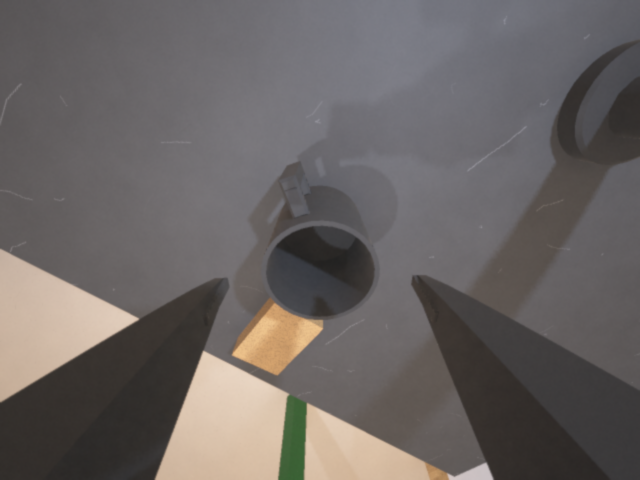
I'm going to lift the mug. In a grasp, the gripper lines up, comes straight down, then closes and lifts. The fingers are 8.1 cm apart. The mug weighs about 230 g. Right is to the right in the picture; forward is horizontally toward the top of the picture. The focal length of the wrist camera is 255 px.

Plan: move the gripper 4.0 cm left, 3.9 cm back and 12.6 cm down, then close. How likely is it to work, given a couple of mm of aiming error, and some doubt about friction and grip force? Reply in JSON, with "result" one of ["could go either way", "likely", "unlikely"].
{"result": "likely"}

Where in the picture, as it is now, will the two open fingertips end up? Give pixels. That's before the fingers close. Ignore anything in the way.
(234, 237) and (319, 236)

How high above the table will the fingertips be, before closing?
1.9 cm

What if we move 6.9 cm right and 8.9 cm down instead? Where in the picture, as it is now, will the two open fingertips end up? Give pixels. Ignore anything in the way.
(356, 212) and (463, 210)

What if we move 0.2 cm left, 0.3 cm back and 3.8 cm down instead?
(246, 247) and (385, 245)

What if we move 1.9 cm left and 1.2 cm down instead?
(198, 268) and (365, 265)

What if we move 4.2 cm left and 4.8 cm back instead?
(163, 356) and (317, 354)

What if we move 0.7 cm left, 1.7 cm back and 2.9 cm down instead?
(238, 276) and (378, 274)

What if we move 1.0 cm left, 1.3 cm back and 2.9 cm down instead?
(231, 271) and (374, 269)

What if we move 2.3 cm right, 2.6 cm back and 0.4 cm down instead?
(285, 318) and (445, 316)

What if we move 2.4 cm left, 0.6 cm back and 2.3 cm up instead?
(148, 332) and (364, 328)
